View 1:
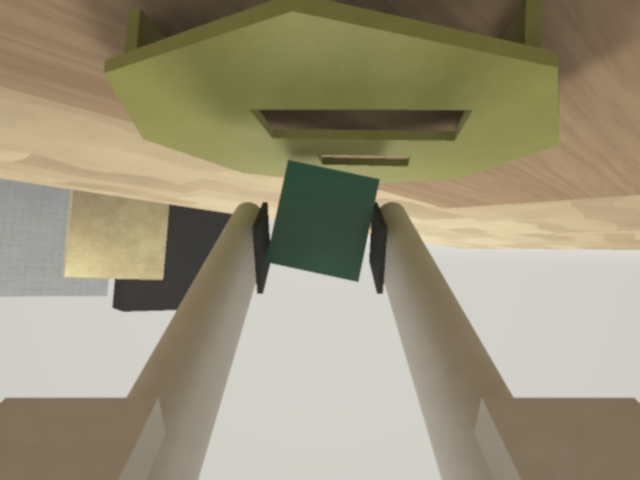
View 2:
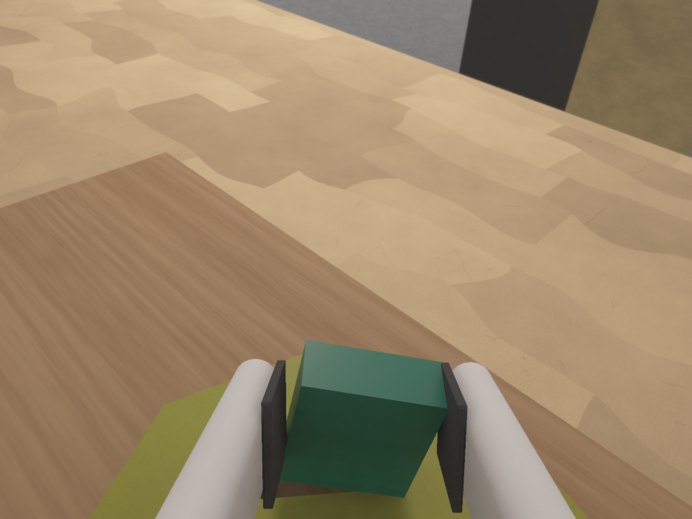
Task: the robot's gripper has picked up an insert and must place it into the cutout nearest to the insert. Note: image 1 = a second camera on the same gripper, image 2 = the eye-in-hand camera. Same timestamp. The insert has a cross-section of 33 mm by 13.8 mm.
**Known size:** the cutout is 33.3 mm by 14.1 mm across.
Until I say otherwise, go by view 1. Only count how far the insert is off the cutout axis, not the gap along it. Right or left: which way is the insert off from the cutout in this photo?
It's off to the left.

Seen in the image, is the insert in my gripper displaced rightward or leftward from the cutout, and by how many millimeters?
Leftward, 10.8 mm

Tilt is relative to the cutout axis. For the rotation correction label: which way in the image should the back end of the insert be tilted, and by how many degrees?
Right, 9°

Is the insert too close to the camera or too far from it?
Too close
